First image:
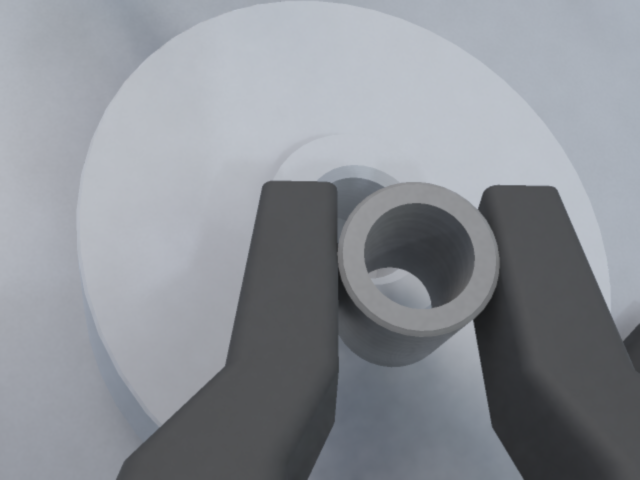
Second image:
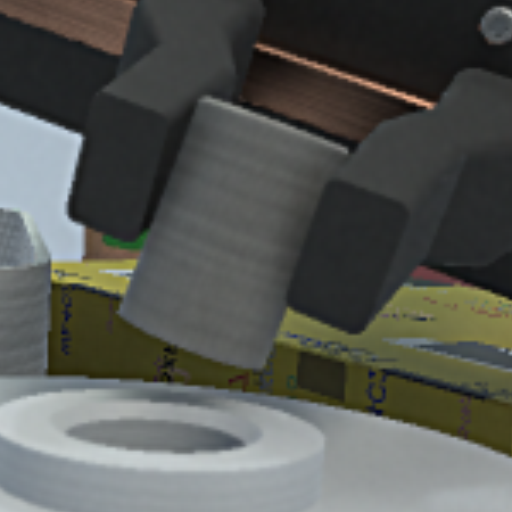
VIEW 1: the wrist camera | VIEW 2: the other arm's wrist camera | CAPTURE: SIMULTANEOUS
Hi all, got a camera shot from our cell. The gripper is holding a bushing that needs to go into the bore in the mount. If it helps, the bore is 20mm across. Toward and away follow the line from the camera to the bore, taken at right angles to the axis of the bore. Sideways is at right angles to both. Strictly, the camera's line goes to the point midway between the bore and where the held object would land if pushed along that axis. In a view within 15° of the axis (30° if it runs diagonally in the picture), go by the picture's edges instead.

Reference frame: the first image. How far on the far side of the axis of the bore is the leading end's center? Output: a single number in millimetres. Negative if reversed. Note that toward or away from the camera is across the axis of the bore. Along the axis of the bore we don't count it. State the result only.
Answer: -11.8

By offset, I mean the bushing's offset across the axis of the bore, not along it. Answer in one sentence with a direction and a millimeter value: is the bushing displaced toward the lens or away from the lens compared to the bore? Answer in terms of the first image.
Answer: It is displaced 11.8 mm toward the lens.

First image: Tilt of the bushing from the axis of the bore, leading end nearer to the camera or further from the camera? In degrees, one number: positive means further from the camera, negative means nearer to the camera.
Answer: 15.5

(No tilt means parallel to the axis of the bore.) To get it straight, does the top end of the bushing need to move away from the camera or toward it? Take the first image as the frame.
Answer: Away
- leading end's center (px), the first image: [390, 306]
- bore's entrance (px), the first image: [366, 222]
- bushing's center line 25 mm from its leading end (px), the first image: [415, 261]
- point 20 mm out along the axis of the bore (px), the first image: [415, 169]
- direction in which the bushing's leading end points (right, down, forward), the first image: [-0.02, 0.33, 0.94]
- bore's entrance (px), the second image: [155, 425]
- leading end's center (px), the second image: [190, 338]
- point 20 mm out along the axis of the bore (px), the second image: [166, 243]
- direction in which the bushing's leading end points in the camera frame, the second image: [-0.34, 0.92, 0.18]
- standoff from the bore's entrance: 6.9 mm
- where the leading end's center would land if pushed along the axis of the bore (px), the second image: [187, 394]
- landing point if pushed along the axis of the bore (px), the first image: [374, 318]

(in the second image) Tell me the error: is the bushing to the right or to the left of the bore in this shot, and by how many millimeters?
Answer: To the right, 3.4 millimeters
